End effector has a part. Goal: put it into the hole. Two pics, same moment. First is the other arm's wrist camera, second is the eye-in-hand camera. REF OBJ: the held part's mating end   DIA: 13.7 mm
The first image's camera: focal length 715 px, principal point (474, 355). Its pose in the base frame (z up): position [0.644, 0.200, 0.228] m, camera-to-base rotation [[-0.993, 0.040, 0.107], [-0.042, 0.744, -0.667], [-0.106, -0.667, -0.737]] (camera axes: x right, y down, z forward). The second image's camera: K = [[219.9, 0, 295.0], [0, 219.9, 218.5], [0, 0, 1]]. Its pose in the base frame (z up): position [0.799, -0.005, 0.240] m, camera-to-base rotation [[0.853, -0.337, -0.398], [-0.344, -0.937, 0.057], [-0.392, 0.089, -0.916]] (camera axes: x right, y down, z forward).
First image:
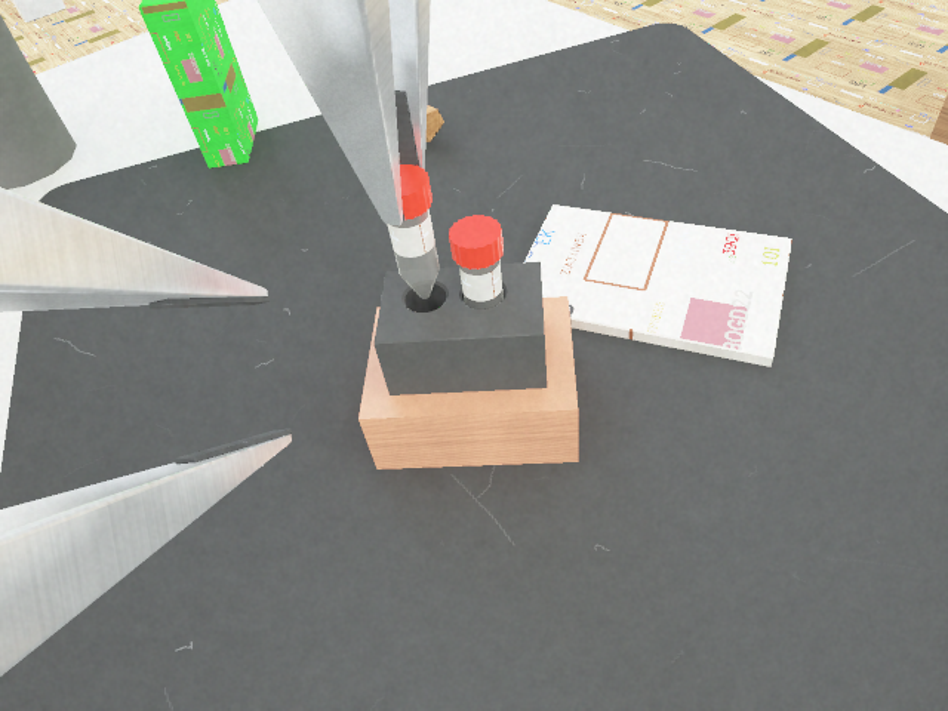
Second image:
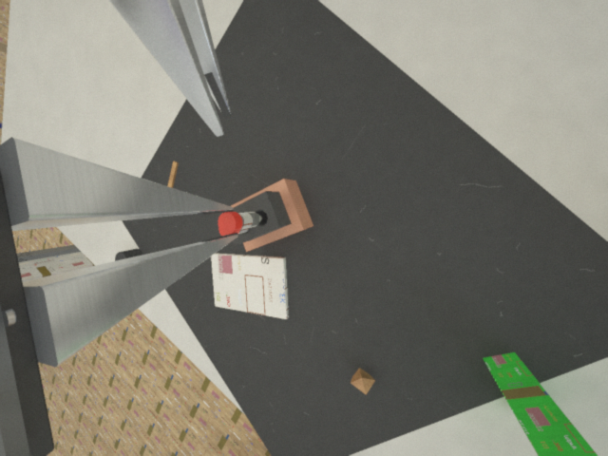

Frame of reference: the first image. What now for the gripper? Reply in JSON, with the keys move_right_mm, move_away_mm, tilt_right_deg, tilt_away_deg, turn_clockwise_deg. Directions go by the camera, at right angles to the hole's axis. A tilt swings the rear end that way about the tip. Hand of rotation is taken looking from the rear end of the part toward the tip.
{"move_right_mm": 0.0, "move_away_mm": 0.0, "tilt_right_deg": 0, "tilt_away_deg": 0, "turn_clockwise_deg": 0}
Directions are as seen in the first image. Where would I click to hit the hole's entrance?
(425, 296)
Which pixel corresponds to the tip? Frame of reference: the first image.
(425, 295)
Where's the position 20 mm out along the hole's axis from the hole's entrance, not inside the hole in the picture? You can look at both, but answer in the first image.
(415, 251)
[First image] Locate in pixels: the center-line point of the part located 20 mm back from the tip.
(415, 251)
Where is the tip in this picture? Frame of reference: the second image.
(260, 218)
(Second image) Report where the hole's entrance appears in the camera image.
(260, 218)
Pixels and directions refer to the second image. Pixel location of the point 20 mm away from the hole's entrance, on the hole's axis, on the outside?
(248, 220)
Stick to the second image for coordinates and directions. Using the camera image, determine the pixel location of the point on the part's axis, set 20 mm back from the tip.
(248, 220)
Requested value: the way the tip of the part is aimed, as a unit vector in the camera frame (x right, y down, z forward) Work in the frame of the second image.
[0.39, -0.09, 0.92]
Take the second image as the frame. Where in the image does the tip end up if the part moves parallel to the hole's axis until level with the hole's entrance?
(260, 218)
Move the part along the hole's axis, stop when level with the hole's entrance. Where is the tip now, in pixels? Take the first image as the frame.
(425, 296)
